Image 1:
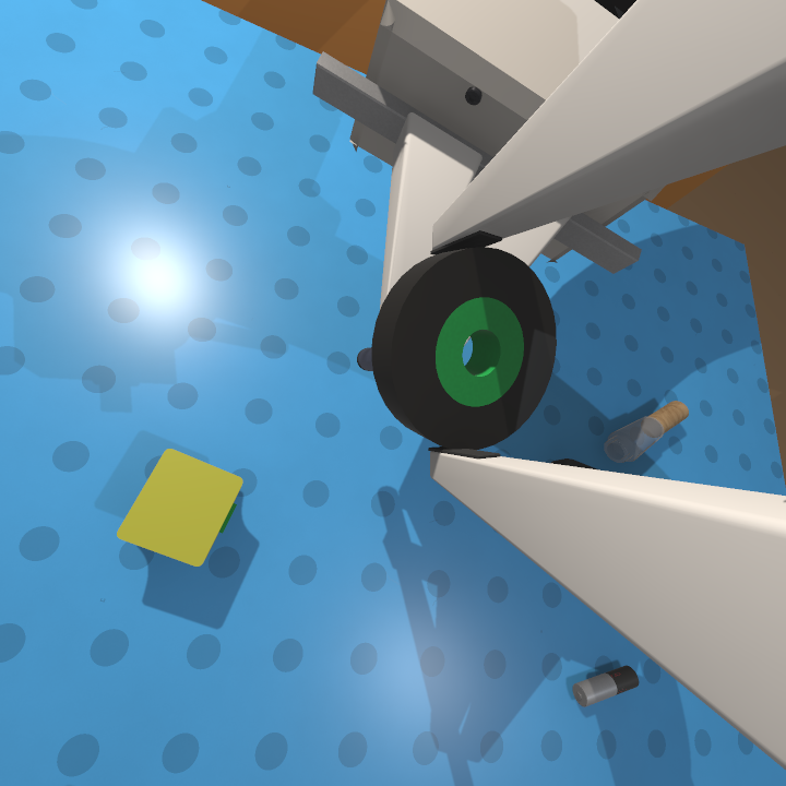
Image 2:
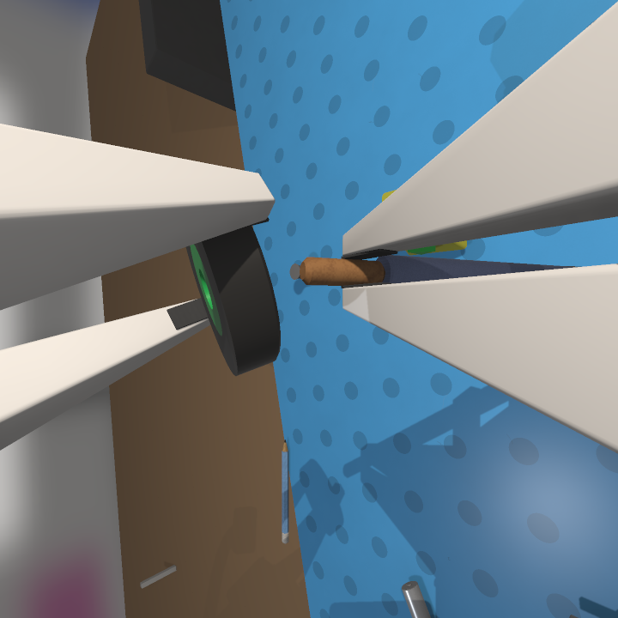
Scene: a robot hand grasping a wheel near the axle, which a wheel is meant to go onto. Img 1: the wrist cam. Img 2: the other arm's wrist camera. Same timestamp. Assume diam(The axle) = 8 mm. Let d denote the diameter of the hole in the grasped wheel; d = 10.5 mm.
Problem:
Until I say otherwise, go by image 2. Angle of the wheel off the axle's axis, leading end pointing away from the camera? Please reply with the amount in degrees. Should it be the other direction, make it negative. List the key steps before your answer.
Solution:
If it were straight, the wheel would be seen about 80° from end-on
It's seen about 78° from end-on
Its rear end leans 80 - 78 = 2° towards the camera, so its leading end points away from the camera
Final answer: 2
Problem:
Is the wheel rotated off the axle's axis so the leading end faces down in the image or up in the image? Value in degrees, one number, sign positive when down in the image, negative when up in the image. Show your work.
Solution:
Leading end at [246, 277]
10 mm back along its center line: [207, 288]
If it were straight, that would be at [205, 276]
The difference has a component of 12.1 px down in the image
At about 4.08 px/mm, that's 12.1 / 4.08 = 3.0 mm
Its rear end leans asin(3.0 / 10) = 17° that way, so its leading end points up in the image
Final answer: -17
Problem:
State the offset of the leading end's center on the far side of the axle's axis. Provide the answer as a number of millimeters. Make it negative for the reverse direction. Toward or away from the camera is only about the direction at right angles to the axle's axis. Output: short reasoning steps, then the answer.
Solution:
Image 2: leading end at [246, 277], axle at [302, 270]
Image 1: leading end at [455, 348], axle at [421, 358]
Let g be the gap along the axis, d the offset away from image 2's camera, and s the offset downward in image 2
s ≈ 2.4 mm
In image 2 it looks 14.3 mm out along the axis: 0.94 g + 0.33 d = 14.3
In image 1 it looks -2.2 mm across the axis (down is positive): 0.84 d + 0.54 s = -2.2
Solving: g = 16.7 mm, d = -4.2 mm
Final answer: -4.2
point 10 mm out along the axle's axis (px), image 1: [431, 358]
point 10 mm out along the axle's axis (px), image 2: [268, 269]
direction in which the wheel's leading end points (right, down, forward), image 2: [0.89, -0.30, 0.35]
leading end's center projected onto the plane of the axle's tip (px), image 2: [307, 279]
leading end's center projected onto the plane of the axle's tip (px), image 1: [436, 350]
